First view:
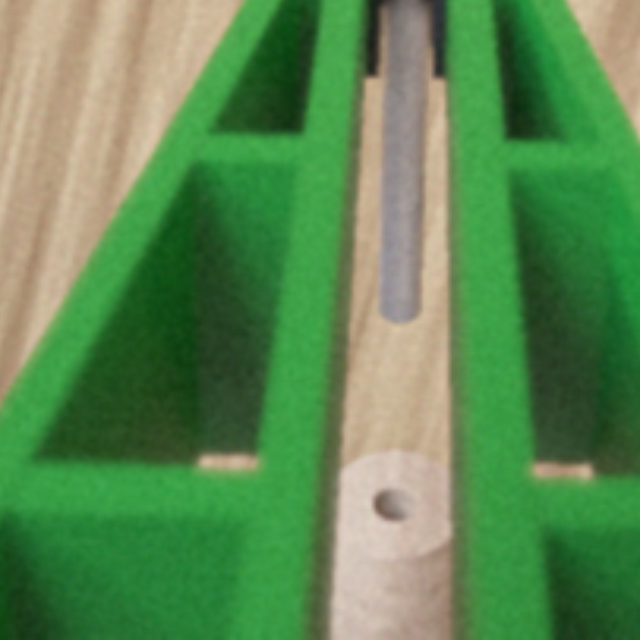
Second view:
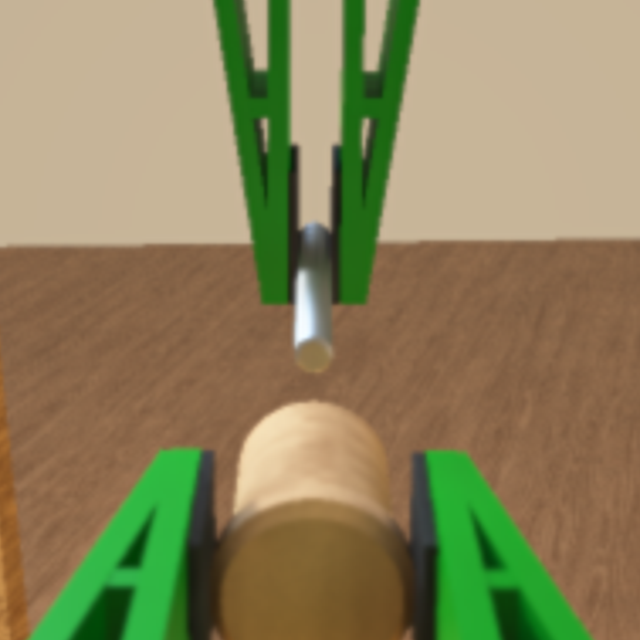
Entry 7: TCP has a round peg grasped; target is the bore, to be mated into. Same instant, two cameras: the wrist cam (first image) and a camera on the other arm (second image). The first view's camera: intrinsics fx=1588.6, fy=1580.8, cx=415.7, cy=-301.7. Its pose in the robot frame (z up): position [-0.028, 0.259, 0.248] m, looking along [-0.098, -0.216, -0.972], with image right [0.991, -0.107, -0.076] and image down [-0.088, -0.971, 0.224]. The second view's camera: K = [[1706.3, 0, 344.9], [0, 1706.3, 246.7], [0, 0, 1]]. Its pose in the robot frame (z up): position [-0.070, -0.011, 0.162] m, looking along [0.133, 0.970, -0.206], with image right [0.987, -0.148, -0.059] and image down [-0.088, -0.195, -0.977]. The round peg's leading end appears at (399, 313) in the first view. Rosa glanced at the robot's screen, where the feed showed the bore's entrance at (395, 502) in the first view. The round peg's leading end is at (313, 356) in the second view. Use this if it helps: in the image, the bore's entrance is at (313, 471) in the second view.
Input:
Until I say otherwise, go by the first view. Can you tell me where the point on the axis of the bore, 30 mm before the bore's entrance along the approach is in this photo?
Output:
(401, 260)
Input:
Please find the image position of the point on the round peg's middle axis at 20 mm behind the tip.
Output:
(404, 135)
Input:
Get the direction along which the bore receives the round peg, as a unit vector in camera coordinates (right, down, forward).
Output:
[-0.02, 0.95, 0.31]
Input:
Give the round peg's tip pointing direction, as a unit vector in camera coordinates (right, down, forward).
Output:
[-0.02, 0.95, 0.30]
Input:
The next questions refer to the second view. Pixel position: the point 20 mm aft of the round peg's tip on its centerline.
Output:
(314, 298)
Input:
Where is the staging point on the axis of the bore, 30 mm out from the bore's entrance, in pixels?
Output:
(314, 358)
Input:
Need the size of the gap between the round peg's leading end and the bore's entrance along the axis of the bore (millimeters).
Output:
25
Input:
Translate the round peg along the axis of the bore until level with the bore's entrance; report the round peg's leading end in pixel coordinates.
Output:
(312, 451)
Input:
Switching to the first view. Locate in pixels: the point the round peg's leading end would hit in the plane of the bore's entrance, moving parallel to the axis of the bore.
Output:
(394, 518)
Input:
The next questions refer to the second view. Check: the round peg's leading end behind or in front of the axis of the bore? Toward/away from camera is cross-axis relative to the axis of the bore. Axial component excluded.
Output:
In front
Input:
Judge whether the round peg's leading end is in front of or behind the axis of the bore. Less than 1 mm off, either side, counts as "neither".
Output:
In front
